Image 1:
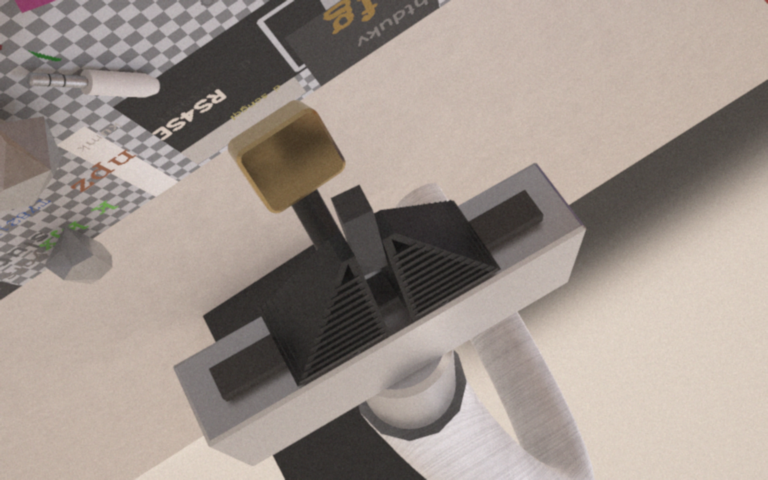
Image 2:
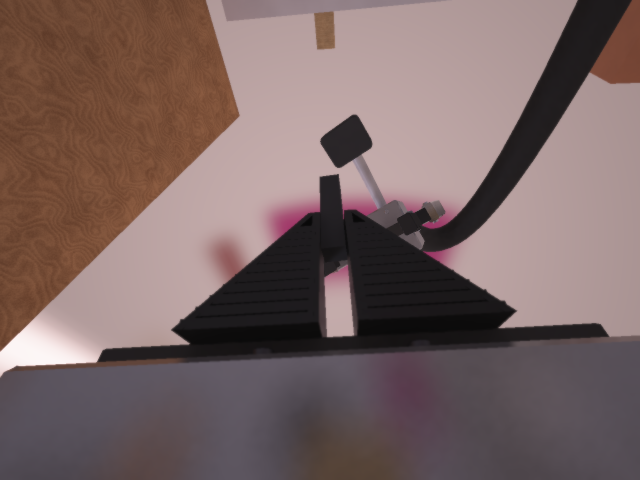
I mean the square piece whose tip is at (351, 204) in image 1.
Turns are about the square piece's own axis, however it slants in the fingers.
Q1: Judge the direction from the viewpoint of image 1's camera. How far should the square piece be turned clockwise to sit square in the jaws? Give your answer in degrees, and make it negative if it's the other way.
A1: -4
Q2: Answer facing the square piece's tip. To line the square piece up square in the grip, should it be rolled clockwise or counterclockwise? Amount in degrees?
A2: 4° counterclockwise
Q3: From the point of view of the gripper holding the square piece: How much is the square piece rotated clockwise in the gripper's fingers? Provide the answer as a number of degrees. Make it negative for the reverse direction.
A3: -4
